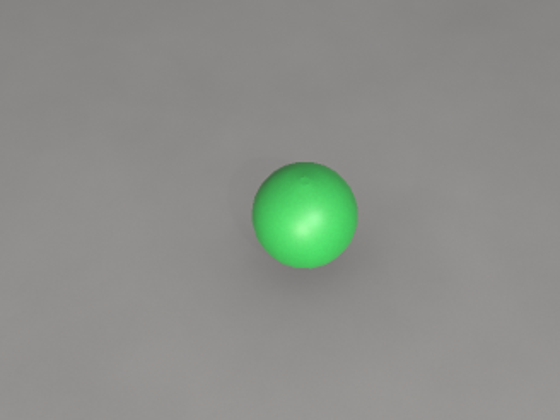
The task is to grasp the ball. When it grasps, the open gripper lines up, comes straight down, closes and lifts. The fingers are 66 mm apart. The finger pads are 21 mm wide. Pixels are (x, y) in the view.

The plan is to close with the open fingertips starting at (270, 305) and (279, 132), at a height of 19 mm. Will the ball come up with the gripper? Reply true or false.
true
